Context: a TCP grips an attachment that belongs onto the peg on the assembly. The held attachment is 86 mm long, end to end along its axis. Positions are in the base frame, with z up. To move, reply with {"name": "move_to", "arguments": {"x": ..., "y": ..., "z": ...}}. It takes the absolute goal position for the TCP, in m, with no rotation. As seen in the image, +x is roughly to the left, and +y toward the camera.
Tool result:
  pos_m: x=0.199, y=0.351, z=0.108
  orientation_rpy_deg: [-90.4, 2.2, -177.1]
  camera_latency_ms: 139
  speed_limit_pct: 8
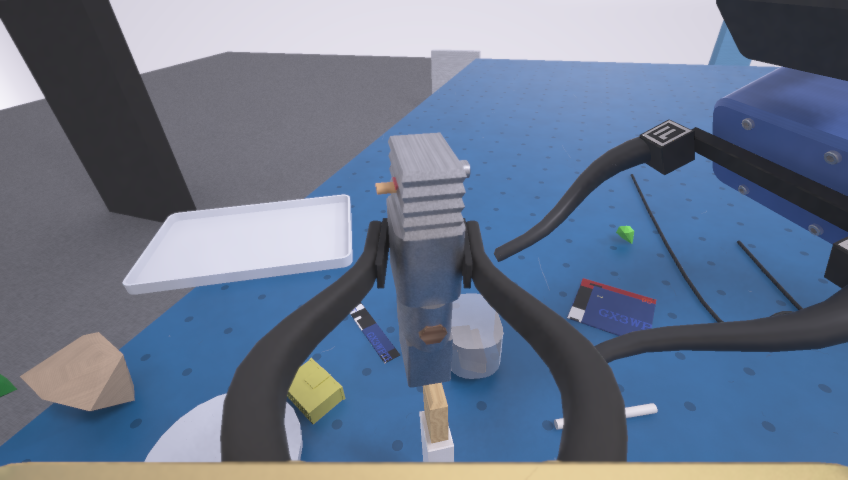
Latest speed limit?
8%
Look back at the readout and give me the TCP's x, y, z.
x=0.199, y=0.351, z=0.108
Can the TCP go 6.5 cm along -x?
{"name": "move_to", "arguments": {"x": 0.134, "y": 0.351, "z": 0.108}}
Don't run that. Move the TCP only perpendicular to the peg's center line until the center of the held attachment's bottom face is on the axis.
{"name": "move_to", "arguments": {"x": 0.196, "y": 0.345, "z": 0.108}}
